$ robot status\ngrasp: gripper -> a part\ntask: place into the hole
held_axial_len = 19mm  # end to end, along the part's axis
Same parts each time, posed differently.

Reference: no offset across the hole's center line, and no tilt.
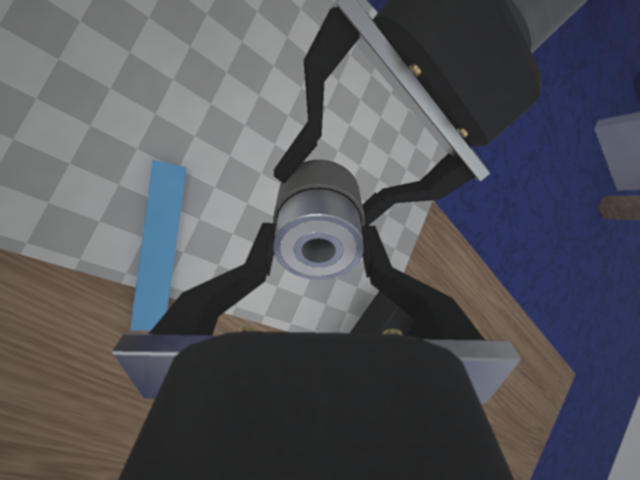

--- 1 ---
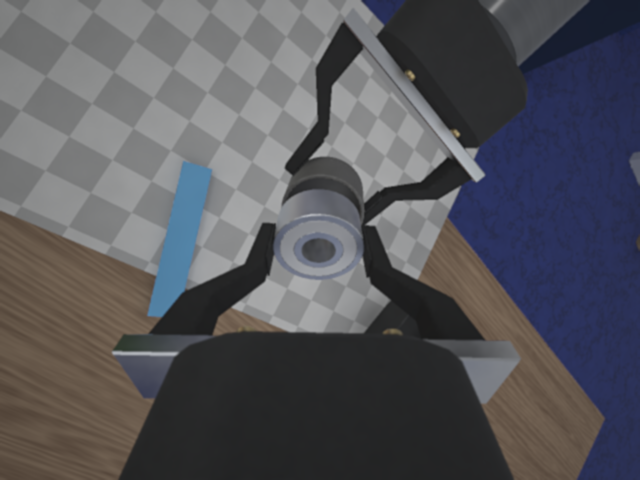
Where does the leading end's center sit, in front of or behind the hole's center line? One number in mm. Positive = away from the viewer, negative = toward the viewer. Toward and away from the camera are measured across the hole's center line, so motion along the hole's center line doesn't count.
-3
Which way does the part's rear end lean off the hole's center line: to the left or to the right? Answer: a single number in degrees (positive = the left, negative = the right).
-6
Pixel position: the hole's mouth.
[322, 213]

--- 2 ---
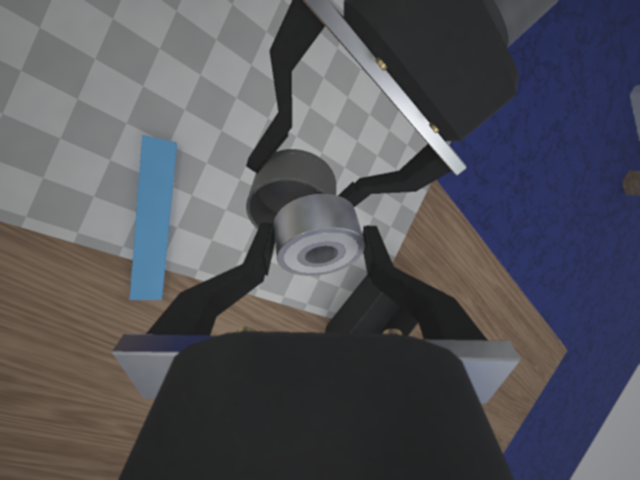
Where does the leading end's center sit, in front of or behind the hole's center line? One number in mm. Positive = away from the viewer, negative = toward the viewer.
-2
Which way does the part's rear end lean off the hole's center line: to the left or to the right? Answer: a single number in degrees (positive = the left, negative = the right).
-13
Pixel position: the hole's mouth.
[291, 215]

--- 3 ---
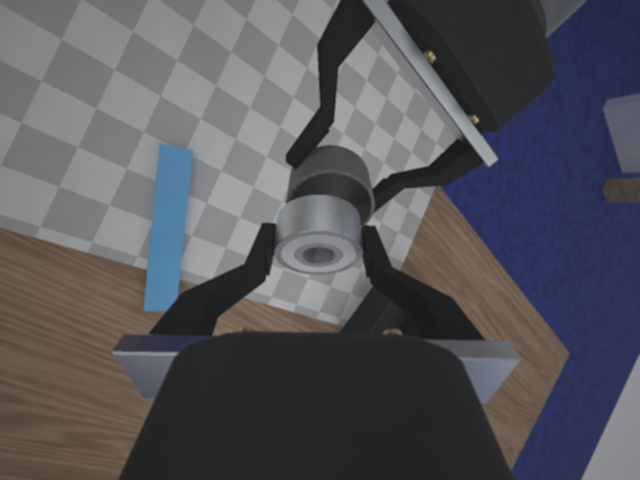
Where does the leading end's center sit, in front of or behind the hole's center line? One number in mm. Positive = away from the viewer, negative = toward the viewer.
1
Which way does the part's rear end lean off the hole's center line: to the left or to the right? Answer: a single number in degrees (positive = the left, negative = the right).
-1
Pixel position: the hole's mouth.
[330, 209]

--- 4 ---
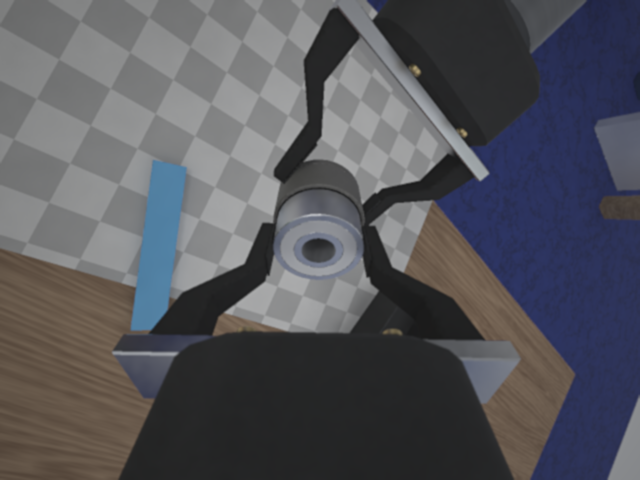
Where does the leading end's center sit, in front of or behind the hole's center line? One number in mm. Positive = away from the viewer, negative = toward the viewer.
0
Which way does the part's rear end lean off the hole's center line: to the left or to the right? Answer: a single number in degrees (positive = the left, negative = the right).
0
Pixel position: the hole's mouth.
[318, 224]

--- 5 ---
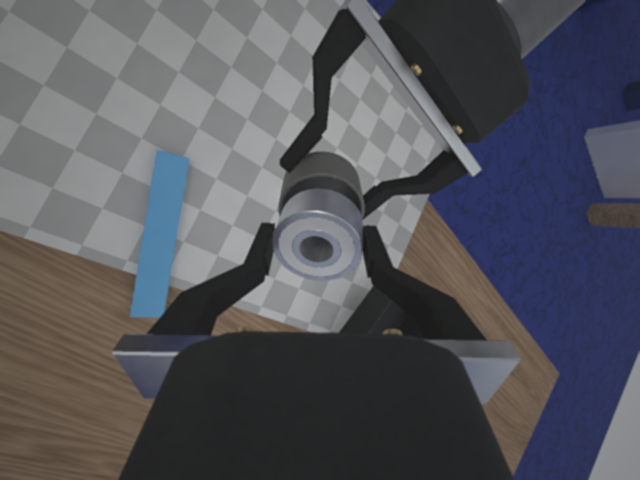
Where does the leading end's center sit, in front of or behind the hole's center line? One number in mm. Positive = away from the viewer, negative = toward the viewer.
0
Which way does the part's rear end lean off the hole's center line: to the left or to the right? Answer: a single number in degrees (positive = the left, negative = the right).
7
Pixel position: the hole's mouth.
[321, 212]

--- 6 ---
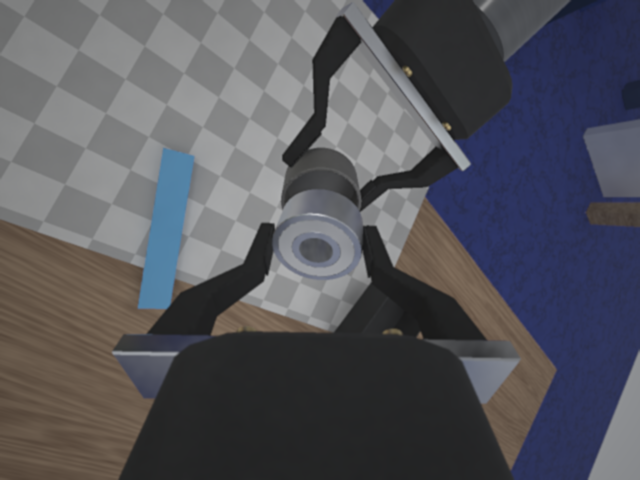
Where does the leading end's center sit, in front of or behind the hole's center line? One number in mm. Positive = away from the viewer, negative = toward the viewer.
-4
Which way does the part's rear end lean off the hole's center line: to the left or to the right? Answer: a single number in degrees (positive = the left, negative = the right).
8
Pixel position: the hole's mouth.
[321, 204]

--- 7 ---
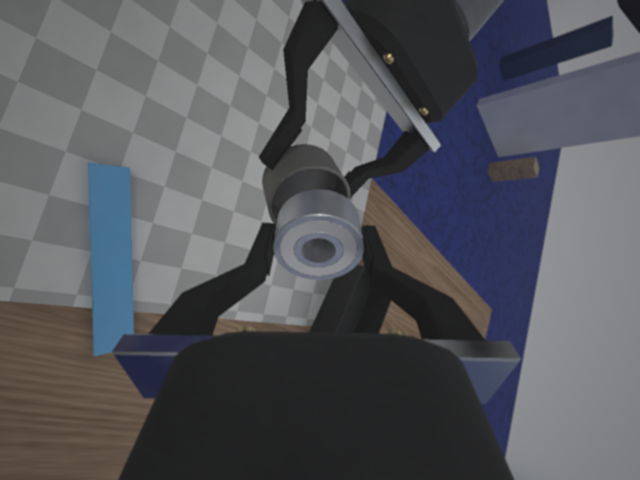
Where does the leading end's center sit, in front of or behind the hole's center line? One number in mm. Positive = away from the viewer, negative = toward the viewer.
0
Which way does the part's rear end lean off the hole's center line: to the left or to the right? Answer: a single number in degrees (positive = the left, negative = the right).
14
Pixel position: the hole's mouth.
[310, 204]
